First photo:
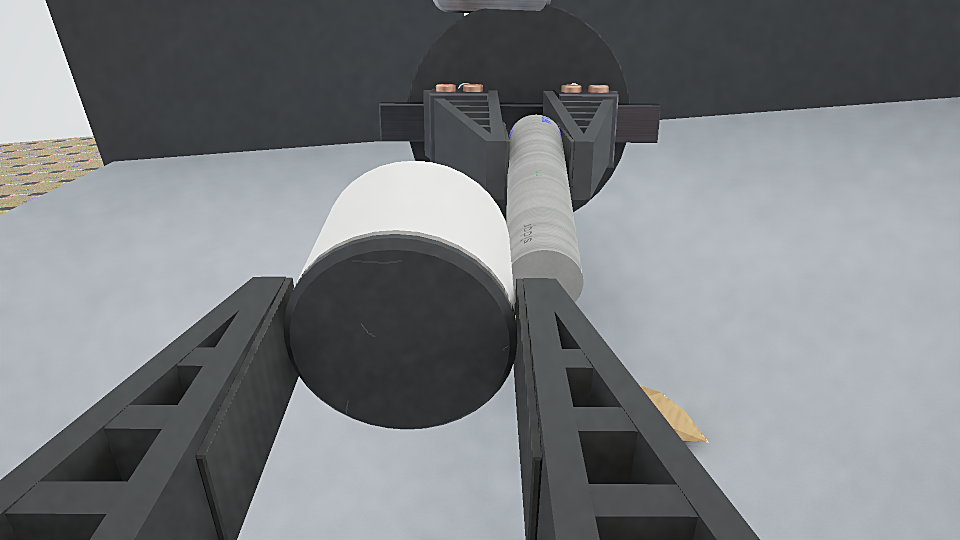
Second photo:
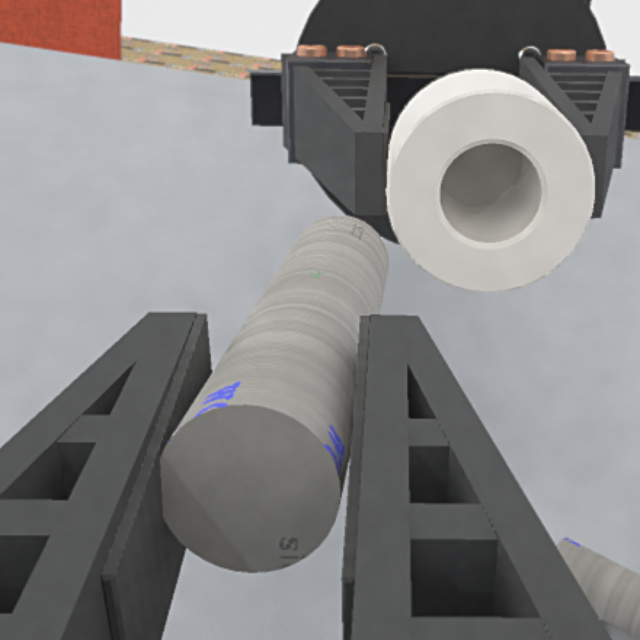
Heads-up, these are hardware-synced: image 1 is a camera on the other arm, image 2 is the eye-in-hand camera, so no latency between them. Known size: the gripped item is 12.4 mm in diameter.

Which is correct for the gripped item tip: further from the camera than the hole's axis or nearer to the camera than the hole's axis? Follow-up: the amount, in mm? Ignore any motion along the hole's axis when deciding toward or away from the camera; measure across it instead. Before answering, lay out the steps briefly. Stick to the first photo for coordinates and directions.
The first photo: leading end at (543, 283), hole at (418, 247)
The second photo: leading end at (340, 262), hole at (491, 195)
Let g be the gap along the axis, d the offset away from the first photo's camera, and s the offset to the right in the first photo
s ≈ 19.0 mm
In the first photo it looks -2.2 mm out along the axis: 0.47 g - 0.86 d + 0.18 s = -2.2
In the second photo it looks 0.9 mm out along the axis: 0.25 g + 0.88 d - 0.39 s = 0.9
Solving: g = 3.5 mm, d = 8.4 mm
Answer: further, 8.4 mm
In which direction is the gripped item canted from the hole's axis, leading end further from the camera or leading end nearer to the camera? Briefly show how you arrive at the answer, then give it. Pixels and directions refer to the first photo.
Leading end at (543, 283)
50 mm back along its center line: (536, 158)
If it were straight, that would be at (525, 169)
The difference has a component of 11.3 px nearer to the camera
At about 4.28 px/mm, that's 11.3 / 4.28 = 2.6 mm
Its tail end leans asin(2.6 / 50) = 3° that way, so its leading end points further from the camera
Answer: further
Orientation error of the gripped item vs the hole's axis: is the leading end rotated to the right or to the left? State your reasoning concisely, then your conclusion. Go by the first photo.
Leading end at (543, 283)
50 mm back along its center line: (536, 158)
If it were straight, that would be at (525, 169)
The difference has a component of 10.5 px to the right
At about 4.51 px/mm, that's 10.5 / 4.51 = 2.3 mm
Its tail end leans asin(2.3 / 50) = 3° that way, so its leading end points to the left
Answer: left
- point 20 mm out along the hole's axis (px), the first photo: (427, 193)
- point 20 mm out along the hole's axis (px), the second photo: (508, 238)
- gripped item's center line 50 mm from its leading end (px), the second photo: (274, 425)
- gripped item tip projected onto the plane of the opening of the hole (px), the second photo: (341, 254)
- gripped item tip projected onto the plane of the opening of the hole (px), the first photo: (545, 295)
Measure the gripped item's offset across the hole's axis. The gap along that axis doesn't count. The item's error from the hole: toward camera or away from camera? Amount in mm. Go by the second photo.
Away from camera, 6.5 mm.
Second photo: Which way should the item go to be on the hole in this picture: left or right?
right
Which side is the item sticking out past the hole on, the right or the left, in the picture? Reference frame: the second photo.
left
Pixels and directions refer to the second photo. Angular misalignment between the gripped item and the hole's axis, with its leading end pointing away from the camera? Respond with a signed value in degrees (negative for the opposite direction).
+3
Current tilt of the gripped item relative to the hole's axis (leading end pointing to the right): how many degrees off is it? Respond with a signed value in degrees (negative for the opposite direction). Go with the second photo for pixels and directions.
+2
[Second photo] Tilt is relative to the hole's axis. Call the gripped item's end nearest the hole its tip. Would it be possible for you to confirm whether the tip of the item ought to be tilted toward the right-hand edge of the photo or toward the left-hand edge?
It ought to be tilted toward the left-hand edge.
